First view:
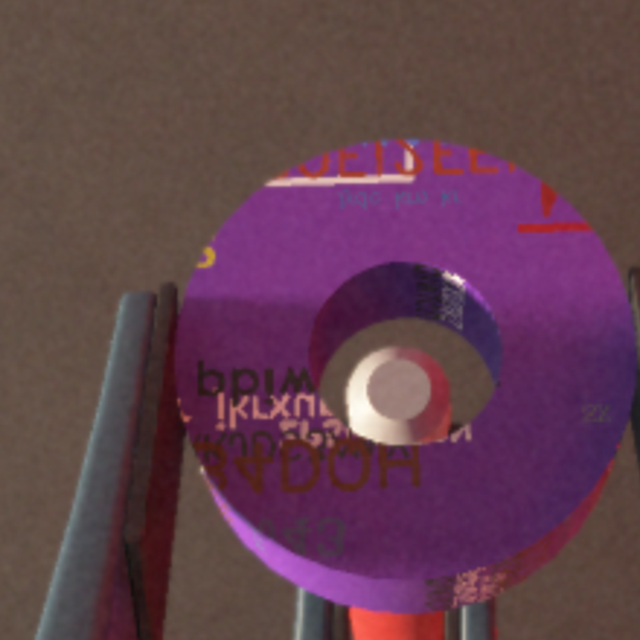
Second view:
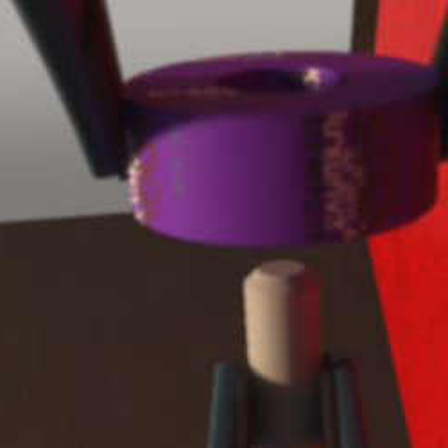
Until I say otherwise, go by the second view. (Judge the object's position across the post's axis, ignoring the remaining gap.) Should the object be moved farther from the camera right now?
Yes
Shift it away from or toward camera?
Away
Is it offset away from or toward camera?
Toward
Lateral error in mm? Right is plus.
1.0 mm
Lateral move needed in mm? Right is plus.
-1.0 mm
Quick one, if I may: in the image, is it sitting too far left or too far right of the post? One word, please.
right
